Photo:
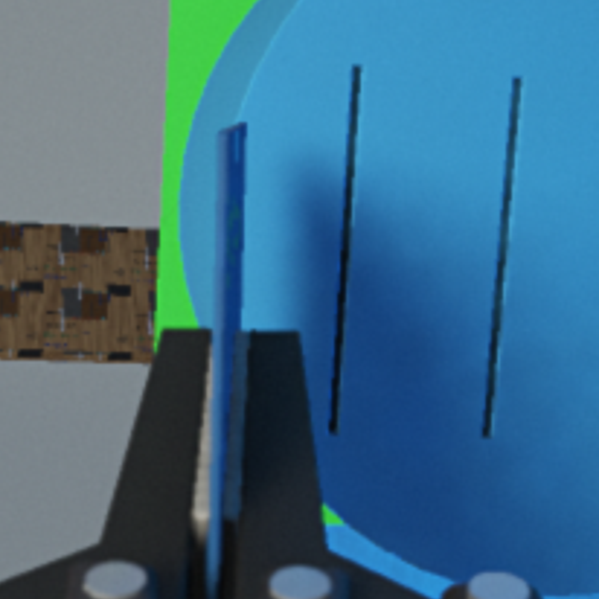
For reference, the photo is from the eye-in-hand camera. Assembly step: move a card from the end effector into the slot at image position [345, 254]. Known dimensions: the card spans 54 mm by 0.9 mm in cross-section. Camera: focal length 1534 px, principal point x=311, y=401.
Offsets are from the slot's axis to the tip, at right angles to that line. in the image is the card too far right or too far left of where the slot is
too far left
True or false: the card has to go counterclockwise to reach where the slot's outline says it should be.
False.
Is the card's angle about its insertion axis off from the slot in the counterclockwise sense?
Yes.
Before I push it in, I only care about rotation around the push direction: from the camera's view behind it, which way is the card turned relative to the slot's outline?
Counterclockwise
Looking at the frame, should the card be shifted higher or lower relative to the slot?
Higher
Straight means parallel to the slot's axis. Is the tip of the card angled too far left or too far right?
Too far right
